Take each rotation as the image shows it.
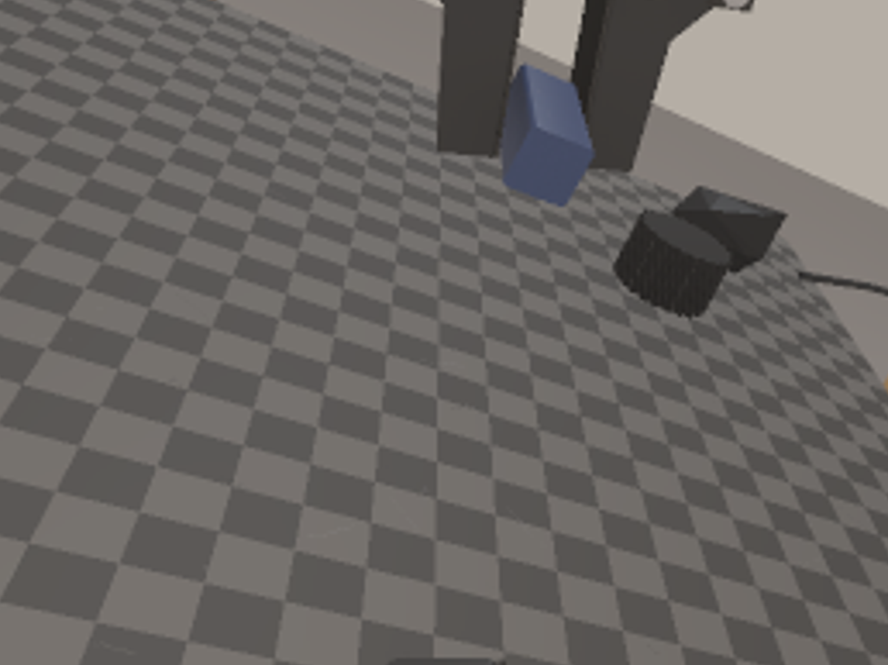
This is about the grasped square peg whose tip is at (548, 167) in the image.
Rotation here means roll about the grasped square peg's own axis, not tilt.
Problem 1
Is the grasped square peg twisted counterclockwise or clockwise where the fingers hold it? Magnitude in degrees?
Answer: 17° clockwise
